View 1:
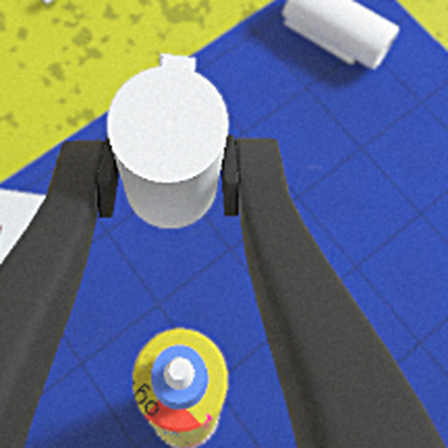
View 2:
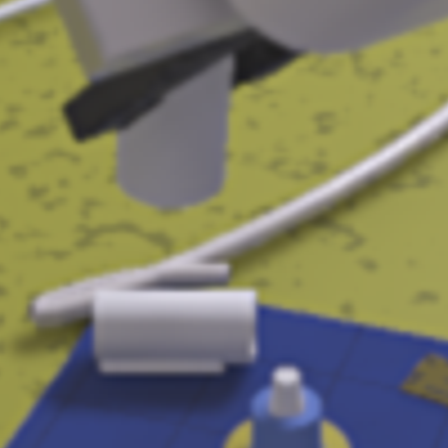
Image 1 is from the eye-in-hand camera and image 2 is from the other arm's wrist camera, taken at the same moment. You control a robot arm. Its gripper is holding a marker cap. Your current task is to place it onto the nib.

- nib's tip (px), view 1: x=178, y=370
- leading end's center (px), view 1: x=171, y=181
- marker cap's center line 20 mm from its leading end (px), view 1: x=169, y=154
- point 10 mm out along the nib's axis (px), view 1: x=177, y=363
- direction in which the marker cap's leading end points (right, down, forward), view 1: [-0.01, 0.40, 0.92]
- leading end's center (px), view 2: x=170, y=176
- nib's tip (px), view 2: x=286, y=375
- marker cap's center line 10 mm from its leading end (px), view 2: x=172, y=123
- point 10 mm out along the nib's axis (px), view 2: x=286, y=322
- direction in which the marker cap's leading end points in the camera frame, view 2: [-0.02, 0.75, 0.66]
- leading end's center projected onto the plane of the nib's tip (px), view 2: x=175, y=285
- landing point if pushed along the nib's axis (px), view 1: x=173, y=214

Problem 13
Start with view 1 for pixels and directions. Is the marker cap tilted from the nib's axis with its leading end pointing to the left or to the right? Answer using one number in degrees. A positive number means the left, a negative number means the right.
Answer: 1

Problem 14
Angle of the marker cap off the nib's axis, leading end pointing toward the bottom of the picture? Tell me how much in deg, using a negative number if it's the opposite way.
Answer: -6

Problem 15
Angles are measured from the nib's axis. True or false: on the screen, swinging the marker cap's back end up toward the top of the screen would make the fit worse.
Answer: False

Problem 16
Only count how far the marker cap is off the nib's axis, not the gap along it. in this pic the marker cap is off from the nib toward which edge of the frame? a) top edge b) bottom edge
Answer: a

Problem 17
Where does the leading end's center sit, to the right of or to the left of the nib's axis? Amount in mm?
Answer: 1.2 mm left

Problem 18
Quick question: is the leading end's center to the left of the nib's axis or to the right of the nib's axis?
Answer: left
